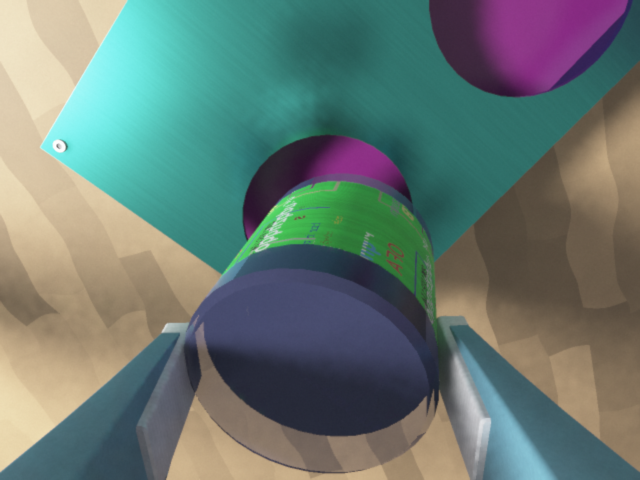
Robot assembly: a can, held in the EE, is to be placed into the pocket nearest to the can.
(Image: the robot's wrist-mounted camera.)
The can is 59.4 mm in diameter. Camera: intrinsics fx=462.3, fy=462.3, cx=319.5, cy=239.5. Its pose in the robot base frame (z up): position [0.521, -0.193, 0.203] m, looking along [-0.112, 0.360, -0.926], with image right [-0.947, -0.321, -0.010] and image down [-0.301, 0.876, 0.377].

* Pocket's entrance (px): (327, 221)
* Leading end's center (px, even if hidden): (346, 253)
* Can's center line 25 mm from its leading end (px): (334, 291)
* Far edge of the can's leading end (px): (350, 318)
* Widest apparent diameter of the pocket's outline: 171 px
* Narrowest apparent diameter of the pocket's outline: 160 px
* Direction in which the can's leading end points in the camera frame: [0.20, -0.44, 0.88]
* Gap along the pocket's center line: 16.6 mm
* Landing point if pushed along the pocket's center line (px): (344, 235)
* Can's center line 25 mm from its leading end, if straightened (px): (349, 286)
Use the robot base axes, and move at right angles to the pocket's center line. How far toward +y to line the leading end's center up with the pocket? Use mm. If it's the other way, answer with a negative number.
-3.5
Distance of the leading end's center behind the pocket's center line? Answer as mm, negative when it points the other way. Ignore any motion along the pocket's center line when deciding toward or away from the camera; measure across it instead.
6.3
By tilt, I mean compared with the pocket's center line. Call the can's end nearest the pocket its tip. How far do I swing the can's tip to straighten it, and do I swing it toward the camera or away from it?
3°, away from the camera
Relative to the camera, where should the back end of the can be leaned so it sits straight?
Toward the camera
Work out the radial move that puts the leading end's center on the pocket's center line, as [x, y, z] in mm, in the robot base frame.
[8.0, -3.5, 0.0]
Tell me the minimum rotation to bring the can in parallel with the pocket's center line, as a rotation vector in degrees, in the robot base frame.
[7, -9, 0]
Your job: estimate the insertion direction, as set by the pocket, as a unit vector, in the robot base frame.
[0.00, 0.00, -1.00]
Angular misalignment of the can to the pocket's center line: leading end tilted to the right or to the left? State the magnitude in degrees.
11 deg right
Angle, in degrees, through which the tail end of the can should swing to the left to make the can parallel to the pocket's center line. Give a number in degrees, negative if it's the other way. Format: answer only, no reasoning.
-11
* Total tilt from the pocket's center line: 11 deg
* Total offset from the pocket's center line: 8.7 mm
